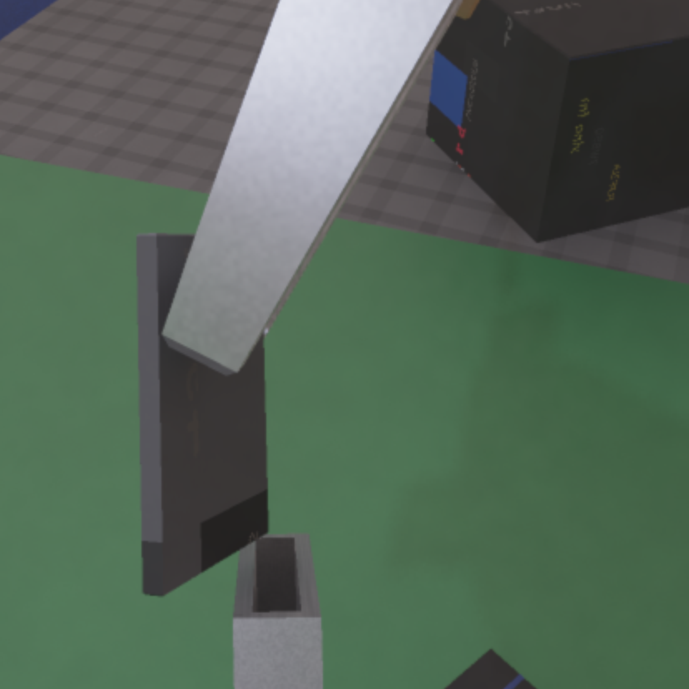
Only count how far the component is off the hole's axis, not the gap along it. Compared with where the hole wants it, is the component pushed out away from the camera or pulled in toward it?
Pulled in
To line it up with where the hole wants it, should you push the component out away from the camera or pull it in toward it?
Push out
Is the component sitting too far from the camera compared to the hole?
No
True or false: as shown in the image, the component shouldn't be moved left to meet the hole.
True
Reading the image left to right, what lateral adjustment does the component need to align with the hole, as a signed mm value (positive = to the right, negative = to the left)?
+6.3 mm
